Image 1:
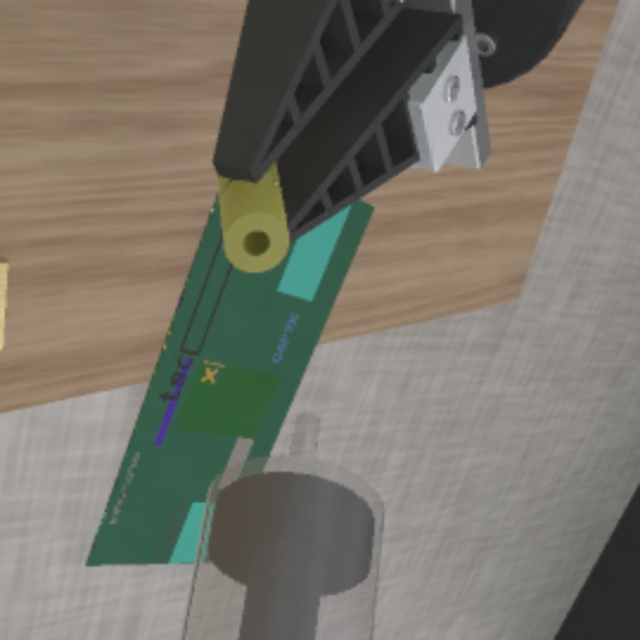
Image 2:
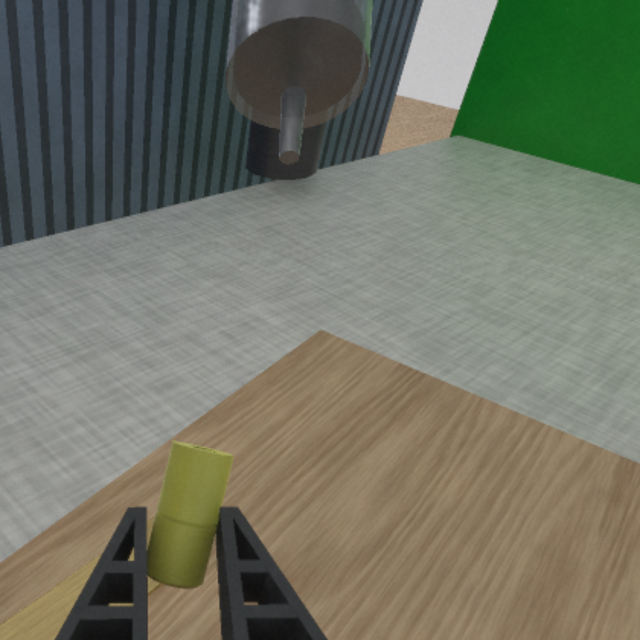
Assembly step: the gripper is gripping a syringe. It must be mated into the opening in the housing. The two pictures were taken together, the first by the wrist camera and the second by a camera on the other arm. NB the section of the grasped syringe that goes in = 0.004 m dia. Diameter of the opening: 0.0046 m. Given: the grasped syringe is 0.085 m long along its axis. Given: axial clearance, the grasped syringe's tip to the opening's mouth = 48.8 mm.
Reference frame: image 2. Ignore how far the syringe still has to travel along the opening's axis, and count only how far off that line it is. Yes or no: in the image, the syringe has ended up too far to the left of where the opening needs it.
No

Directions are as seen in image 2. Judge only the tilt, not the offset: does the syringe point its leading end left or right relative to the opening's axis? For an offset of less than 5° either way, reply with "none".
Right

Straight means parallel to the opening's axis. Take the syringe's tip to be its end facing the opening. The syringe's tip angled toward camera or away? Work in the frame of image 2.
toward

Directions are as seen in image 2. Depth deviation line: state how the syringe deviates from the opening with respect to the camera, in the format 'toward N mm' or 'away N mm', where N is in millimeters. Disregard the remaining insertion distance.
toward 3.9 mm

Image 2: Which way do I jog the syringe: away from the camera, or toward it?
away
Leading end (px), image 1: (308, 419)
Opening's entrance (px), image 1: (256, 243)
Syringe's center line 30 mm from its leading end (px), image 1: (279, 617)
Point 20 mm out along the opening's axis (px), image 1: (266, 314)
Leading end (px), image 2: (289, 157)
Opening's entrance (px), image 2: (203, 448)
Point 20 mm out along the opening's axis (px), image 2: (229, 335)
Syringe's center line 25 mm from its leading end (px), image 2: (299, 23)
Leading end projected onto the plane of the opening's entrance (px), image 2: (218, 453)
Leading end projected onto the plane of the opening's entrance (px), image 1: (275, 222)
